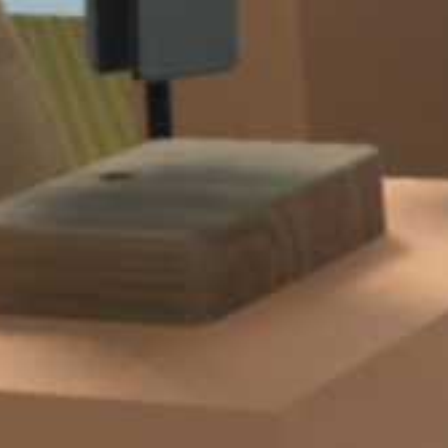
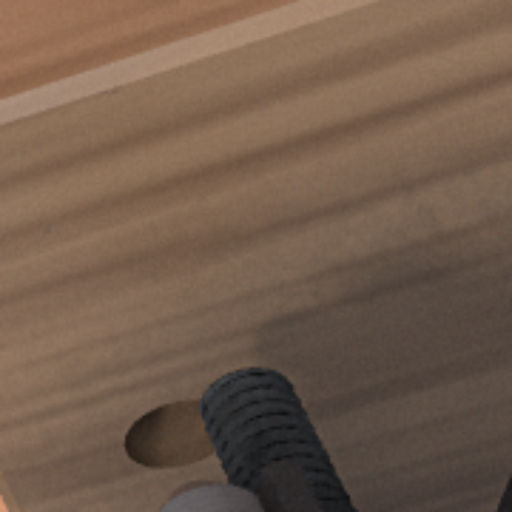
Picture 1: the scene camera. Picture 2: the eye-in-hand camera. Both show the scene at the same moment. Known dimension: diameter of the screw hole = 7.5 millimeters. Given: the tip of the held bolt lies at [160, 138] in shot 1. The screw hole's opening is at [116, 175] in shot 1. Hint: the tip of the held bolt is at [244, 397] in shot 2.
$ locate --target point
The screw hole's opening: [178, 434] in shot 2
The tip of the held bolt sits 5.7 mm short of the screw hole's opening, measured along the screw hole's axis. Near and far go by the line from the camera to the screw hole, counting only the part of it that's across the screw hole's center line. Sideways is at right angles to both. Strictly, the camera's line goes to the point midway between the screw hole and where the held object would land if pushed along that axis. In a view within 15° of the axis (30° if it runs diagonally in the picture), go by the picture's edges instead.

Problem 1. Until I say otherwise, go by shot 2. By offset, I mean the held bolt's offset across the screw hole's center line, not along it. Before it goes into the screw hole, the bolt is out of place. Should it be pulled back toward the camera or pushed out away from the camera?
Pushed out
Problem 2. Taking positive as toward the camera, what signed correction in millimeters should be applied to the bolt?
-10.6 mm
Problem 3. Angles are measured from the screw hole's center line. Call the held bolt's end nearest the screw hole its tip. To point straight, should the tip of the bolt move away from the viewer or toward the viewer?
toward
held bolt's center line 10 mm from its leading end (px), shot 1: [158, 92]
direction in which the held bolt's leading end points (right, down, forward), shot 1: [0.03, 1.00, 0.09]
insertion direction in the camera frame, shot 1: [0.06, 0.99, 0.14]
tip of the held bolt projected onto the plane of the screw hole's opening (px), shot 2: [210, 322]
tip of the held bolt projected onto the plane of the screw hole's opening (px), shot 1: [162, 164]
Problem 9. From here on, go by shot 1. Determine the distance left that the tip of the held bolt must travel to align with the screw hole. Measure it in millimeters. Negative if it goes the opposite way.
9.7
